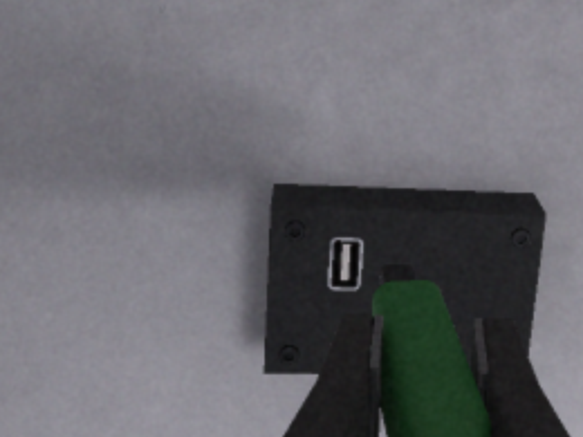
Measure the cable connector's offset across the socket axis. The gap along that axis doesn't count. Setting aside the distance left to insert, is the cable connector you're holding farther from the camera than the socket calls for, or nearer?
Nearer

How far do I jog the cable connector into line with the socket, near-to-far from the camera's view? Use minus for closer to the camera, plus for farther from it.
+14.3 mm

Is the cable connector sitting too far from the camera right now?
No

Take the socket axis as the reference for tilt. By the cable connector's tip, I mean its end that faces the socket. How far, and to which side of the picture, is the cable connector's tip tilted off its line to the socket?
4° to the left

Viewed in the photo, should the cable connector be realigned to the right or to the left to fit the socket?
Left

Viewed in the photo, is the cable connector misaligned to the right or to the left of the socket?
Right
